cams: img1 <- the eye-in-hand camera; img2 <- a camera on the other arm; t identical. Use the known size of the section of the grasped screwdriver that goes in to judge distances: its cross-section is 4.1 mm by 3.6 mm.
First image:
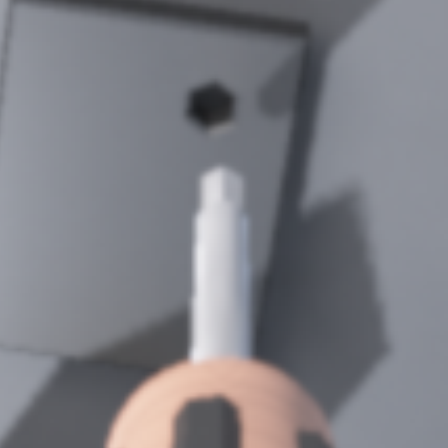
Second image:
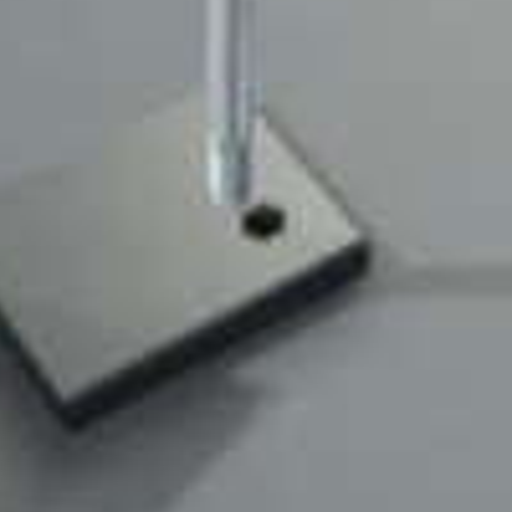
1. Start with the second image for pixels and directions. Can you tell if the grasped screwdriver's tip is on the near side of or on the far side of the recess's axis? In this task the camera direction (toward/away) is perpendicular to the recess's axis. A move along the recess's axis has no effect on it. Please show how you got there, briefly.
The second image: tip at (232, 196), recess at (263, 221)
The first image: tip at (222, 187), recess at (212, 108)
Let g be the gap along the axis, d the offset away from the second image's camera, and s the offset to the right in the second image
s ≈ -2.9 mm
In the second image it looks 3.0 mm out along the axis: 0.63 g + 0.78 d + 0.01 s = 3.0
In the first image it looks 7.1 mm out along the axis: 0.36 g - 0.44 d - 0.82 s = 7.1
Solving: g = 9.0 mm, d = -3.4 mm
=> Near side

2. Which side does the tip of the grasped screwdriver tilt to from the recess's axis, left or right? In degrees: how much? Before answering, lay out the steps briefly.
Tip at (232, 196)
20 mm back along its center line: (232, 59)
If it were straight, that would be at (213, 65)
The difference has a component of 19.9 px right
At about 10.38 px/mm, that's 19.9 / 10.38 = 1.9 mm
Its tail end leans asin(1.9 / 20) = 5° that way, so its tip points left
=> 5° left

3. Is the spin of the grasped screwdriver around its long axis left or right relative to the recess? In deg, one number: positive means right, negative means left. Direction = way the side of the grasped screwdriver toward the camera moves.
8

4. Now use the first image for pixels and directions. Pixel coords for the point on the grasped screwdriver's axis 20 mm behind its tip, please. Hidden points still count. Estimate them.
(222, 263)

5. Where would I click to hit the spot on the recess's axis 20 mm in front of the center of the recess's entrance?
(204, 192)

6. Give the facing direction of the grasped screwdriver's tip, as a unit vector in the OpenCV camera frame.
[0.00, -0.15, 0.99]

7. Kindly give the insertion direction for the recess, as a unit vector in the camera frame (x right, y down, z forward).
[0.03, -0.24, 0.97]

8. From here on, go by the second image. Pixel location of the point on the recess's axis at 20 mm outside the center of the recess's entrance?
(247, 98)

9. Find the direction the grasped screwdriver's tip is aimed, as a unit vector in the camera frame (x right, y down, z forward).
[-0.09, 0.68, 0.73]

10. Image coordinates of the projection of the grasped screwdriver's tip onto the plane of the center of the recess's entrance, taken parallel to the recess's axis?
(240, 250)

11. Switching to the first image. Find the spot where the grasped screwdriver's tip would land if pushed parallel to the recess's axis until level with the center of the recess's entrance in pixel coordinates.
(225, 149)
